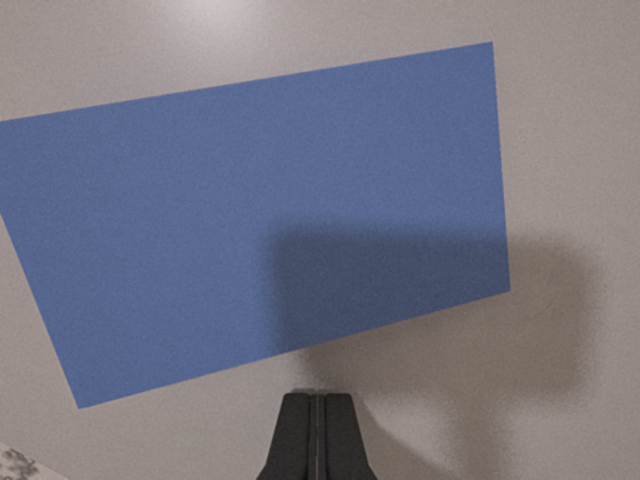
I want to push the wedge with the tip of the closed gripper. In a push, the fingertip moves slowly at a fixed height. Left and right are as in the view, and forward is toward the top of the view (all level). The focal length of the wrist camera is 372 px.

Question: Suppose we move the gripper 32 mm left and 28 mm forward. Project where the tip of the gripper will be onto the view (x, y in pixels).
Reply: (181, 315)

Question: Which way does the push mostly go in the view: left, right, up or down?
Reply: left

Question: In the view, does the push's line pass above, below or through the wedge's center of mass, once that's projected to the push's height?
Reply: Below it

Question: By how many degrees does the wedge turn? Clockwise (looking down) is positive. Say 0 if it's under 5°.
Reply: 19
